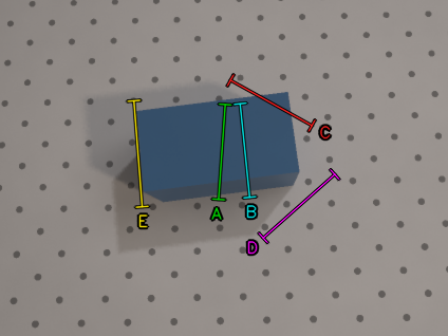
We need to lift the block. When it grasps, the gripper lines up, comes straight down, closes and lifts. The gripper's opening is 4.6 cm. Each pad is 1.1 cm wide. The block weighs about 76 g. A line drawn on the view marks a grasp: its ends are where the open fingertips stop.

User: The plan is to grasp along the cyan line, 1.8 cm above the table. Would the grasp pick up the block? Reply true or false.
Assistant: true
